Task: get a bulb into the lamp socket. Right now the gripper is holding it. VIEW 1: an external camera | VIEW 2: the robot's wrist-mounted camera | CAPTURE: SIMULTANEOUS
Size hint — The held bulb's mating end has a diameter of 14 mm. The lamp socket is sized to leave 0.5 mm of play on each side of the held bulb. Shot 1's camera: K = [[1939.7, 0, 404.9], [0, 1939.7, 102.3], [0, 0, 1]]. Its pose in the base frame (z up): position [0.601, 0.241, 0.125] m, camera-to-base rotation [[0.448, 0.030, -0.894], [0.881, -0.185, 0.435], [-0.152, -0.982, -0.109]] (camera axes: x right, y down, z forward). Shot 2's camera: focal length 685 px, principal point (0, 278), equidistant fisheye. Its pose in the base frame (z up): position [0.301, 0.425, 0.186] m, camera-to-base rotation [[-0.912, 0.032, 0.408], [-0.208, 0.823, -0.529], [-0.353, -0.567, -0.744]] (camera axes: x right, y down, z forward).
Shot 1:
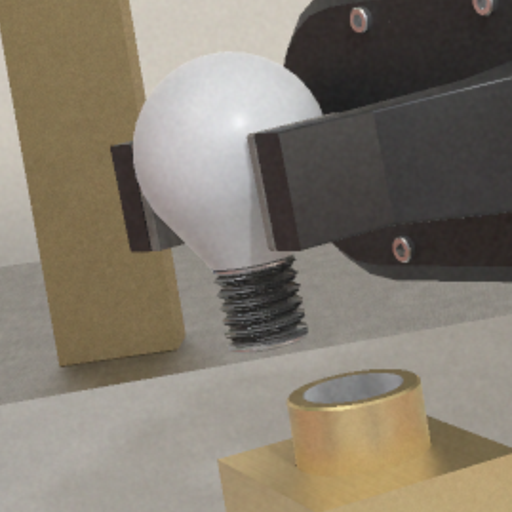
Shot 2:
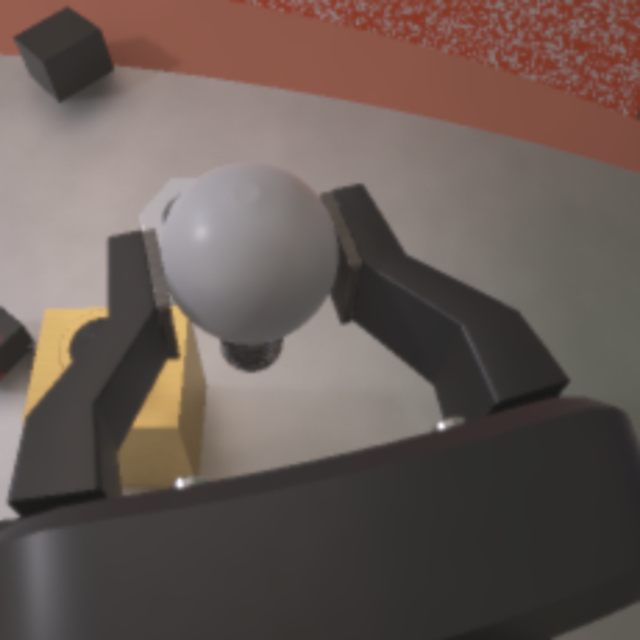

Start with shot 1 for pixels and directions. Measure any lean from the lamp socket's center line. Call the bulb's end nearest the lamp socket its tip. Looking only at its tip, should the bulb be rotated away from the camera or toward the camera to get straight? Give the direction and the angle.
Away from the camera, 2.1°

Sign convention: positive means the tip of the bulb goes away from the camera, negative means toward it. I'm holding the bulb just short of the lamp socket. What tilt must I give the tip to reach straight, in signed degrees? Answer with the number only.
2.1

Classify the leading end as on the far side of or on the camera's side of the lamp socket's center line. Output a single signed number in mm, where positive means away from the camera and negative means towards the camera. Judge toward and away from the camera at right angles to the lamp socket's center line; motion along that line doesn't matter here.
+32

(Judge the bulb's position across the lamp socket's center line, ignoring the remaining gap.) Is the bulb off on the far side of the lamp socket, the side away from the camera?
Yes

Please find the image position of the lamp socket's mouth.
(353, 387)

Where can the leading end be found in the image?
(268, 343)

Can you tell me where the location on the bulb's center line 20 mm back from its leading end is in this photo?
(245, 223)

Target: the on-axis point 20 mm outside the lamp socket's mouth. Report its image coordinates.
(332, 255)

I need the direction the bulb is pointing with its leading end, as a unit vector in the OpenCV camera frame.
[0.18, 0.98, 0.07]

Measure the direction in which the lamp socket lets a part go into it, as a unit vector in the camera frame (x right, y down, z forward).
[0.15, 0.98, 0.11]

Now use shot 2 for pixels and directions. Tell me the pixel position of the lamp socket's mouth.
(100, 345)

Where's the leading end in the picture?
(251, 345)

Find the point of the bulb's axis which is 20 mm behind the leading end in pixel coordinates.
(250, 292)

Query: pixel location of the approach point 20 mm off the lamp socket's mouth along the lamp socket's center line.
(76, 297)

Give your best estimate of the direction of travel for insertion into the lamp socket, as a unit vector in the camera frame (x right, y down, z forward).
[0.35, 0.57, 0.74]

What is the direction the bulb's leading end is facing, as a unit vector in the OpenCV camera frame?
[0.31, 0.58, 0.76]

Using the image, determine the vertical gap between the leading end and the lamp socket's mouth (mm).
1

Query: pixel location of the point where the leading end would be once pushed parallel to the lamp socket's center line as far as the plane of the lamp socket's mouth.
(251, 348)

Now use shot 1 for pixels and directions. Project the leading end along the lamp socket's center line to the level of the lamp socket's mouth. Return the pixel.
(270, 351)

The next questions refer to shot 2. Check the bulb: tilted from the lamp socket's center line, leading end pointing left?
yes

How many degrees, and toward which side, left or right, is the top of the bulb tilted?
2.7 degrees, right

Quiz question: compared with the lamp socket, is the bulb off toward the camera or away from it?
Toward it

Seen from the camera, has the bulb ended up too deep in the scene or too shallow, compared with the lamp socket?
Too shallow
